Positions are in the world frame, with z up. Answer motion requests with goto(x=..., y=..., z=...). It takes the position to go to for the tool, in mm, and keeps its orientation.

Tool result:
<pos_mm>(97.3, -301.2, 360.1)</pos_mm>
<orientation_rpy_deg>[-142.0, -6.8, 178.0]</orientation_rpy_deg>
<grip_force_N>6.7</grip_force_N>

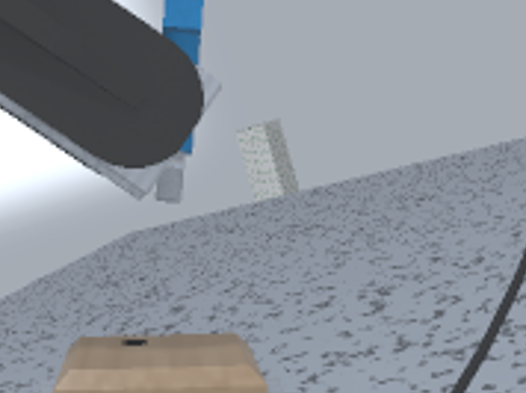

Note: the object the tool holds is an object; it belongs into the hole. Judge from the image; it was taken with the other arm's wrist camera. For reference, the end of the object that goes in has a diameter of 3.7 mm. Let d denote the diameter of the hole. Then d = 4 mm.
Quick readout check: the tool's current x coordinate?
97.3
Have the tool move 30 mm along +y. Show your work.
Now at (97.3, -301.2, 360.1)
Move by (0.0, 30.0, 0.0)
x: 97.3 + 0.0 = 97.3
y: -301.2 + 30.0 = -271.2
z: 360.1 + 0.0 = 360.1
=> goto(x=97.3, y=-271.2, z=360.1)
